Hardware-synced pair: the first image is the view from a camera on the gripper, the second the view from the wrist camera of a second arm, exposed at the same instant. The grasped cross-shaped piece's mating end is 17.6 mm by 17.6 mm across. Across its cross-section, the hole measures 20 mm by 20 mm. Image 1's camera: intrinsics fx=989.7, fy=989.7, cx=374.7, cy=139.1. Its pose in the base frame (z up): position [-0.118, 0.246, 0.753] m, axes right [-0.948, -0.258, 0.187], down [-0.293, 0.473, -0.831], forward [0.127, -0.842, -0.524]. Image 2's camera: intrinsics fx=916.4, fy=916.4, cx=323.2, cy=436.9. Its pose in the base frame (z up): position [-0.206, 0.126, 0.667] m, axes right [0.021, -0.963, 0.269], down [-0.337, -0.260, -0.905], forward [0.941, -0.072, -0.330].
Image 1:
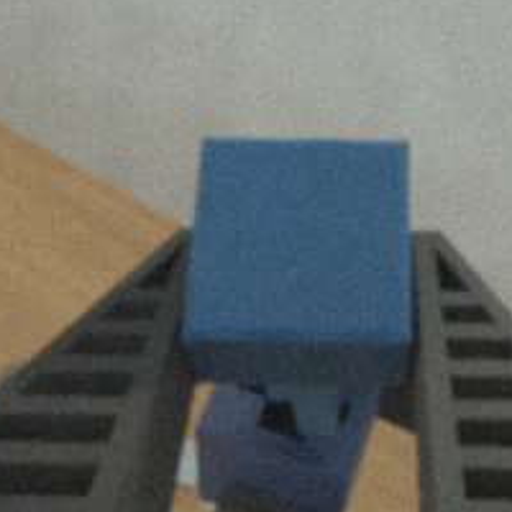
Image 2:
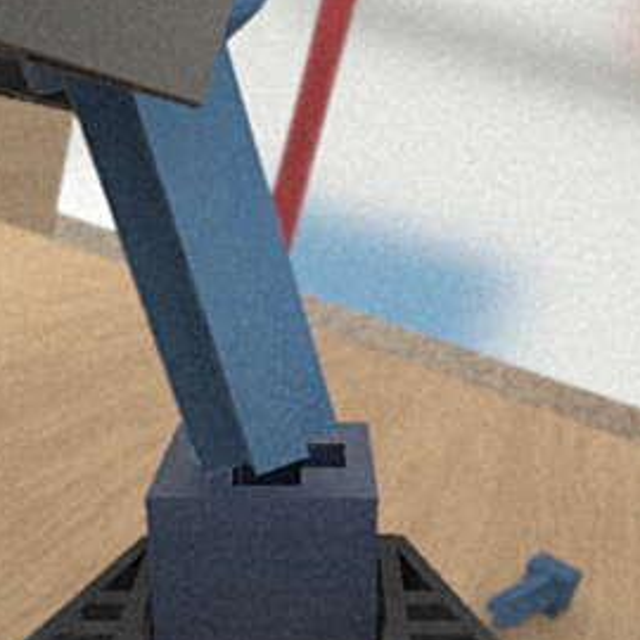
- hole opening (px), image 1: (298, 383)
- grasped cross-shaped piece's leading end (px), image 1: (321, 382)
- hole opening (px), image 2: (268, 455)
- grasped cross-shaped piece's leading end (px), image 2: (267, 446)
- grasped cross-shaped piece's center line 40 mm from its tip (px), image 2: (162, 120)
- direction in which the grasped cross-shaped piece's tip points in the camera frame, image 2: [0.27, 0.91, 0.31]
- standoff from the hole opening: 3 mm
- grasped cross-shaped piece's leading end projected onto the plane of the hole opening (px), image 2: (267, 466)
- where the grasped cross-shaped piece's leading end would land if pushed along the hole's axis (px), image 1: (320, 390)
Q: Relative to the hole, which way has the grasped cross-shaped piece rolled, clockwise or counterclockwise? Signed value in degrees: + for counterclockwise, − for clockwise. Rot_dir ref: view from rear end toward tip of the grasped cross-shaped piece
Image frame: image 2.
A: +17
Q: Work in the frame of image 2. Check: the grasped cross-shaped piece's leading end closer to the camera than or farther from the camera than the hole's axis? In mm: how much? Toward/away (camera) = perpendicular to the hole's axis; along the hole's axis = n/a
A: closer, 4 mm
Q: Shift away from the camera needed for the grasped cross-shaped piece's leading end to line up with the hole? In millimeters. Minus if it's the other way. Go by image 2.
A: +4
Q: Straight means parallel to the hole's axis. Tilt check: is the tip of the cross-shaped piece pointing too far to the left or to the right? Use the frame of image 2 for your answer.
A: right
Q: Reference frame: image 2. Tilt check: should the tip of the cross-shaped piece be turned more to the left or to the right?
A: left
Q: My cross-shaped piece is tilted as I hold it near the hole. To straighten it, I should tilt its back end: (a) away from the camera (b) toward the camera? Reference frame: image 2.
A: b
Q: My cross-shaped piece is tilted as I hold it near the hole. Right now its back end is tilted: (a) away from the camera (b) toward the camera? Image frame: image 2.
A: a
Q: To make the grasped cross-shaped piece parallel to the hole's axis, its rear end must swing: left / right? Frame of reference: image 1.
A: right
